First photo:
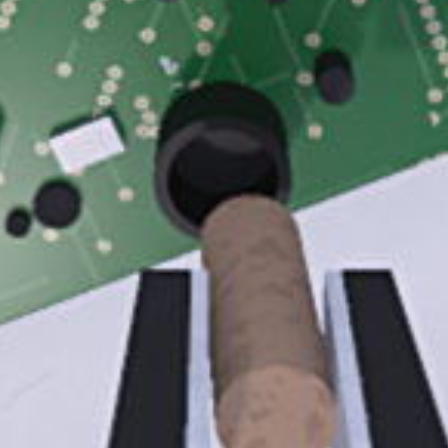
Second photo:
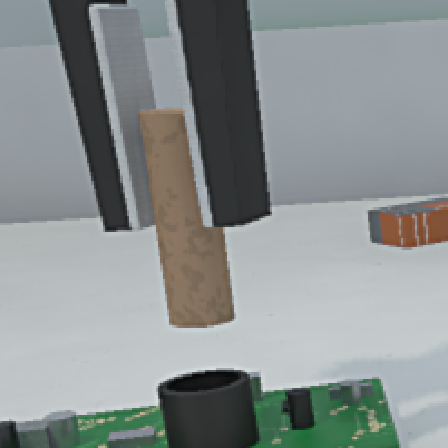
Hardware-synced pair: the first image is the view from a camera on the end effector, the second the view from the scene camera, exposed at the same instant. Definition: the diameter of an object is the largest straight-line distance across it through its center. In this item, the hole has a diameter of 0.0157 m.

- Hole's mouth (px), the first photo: [222, 182]
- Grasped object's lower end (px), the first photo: [250, 241]
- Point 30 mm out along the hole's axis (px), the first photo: [224, 282]
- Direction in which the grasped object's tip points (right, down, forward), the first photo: [-0.04, -0.40, 0.91]
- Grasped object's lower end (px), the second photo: [202, 320]
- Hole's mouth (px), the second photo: [203, 381]
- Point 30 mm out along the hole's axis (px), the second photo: [178, 244]
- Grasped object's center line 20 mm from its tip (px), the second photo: [189, 225]
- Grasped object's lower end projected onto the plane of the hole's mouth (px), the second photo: [214, 384]
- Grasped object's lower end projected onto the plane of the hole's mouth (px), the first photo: [247, 196]
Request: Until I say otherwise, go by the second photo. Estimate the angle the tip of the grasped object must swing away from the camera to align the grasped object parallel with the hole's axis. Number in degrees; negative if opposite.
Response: -1
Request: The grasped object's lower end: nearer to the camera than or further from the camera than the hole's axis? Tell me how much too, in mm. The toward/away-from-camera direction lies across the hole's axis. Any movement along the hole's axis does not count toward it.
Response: 3.6 mm nearer
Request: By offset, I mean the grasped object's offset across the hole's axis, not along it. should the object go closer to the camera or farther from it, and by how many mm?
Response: farther from the camera, 3.6 mm
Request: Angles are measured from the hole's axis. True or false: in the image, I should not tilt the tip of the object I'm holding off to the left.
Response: True
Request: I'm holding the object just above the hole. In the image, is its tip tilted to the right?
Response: No
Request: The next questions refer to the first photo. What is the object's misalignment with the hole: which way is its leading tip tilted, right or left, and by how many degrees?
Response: Left, 2 degrees
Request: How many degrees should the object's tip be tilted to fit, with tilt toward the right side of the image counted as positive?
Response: 2°
